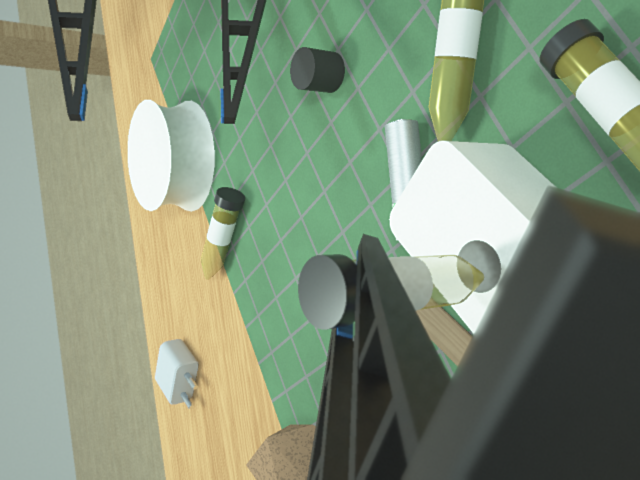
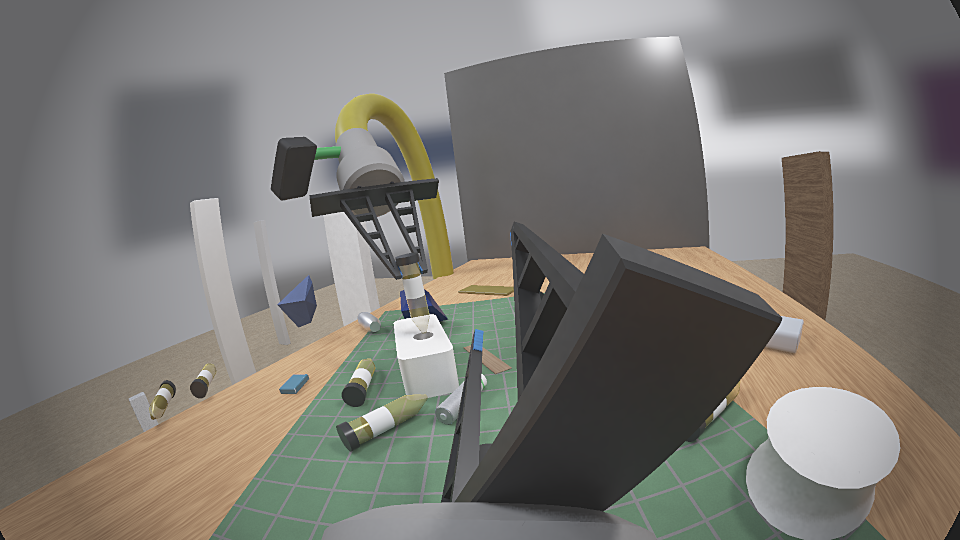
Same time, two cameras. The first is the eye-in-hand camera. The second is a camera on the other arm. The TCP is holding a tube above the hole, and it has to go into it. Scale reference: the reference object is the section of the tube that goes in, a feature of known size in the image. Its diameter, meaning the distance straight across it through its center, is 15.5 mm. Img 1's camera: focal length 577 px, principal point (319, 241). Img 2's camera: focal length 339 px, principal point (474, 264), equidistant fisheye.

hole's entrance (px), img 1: (478, 266)
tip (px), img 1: (479, 276)
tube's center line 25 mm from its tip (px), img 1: (429, 281)
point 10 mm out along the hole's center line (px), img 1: (458, 269)
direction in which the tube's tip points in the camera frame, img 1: [0.77, -0.02, 0.64]
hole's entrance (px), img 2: (423, 335)
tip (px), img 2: (424, 332)
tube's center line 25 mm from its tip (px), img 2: (417, 305)
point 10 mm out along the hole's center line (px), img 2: (421, 324)
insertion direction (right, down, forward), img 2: [0.12, 0.98, 0.17]
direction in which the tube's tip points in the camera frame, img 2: [0.18, 0.96, 0.20]
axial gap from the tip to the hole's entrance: 1.3 mm
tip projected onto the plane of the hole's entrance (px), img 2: (424, 334)
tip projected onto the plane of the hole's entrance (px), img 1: (481, 276)
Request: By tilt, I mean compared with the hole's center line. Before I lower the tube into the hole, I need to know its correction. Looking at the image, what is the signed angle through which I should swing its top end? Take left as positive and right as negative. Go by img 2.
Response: -3°
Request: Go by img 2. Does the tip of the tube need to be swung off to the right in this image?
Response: No.
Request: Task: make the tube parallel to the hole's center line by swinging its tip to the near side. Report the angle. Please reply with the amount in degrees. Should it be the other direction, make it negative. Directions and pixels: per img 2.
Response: 1
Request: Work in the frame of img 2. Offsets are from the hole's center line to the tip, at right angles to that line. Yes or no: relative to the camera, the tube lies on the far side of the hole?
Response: Yes
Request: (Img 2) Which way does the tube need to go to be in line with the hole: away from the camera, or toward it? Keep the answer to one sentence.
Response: It needs to go toward the camera.
